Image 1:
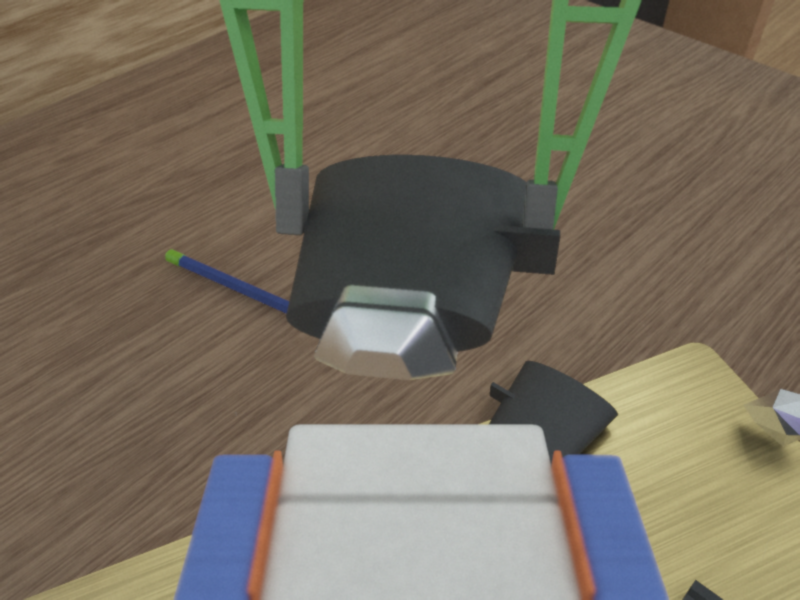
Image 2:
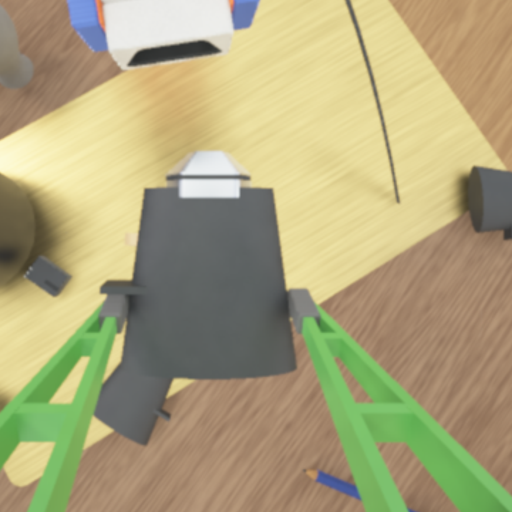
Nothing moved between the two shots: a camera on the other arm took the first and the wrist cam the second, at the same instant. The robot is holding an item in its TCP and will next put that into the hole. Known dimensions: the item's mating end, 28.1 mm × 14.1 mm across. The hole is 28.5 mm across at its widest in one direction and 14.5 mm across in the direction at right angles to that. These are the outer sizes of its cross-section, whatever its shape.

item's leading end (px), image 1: (377, 364)
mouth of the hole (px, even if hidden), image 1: (415, 474)
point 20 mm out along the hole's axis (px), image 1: (413, 382)
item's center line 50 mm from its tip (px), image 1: (413, 226)
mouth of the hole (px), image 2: (173, 53)
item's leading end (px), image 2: (208, 152)
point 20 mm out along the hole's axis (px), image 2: (183, 120)
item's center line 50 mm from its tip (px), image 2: (208, 307)
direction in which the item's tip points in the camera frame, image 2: [0.00, -1.00, -0.06]
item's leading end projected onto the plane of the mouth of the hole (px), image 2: (194, 54)
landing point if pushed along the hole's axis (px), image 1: (371, 495)
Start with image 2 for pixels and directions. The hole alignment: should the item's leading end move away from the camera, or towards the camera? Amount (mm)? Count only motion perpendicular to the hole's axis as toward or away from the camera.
towards, 4.6 mm
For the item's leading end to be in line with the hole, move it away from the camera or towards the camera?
towards
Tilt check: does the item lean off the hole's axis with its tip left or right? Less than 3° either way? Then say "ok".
right
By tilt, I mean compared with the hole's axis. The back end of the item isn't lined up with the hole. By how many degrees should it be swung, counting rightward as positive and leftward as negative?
+8.4°
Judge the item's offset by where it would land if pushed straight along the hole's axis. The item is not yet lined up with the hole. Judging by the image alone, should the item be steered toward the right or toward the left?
Toward the left
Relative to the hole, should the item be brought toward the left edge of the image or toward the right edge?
It should be brought toward the left edge.
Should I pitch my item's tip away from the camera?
No.
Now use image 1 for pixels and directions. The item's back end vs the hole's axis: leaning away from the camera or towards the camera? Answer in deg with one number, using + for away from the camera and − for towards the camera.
-2.2
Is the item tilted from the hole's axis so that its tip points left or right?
left
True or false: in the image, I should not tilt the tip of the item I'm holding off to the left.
True
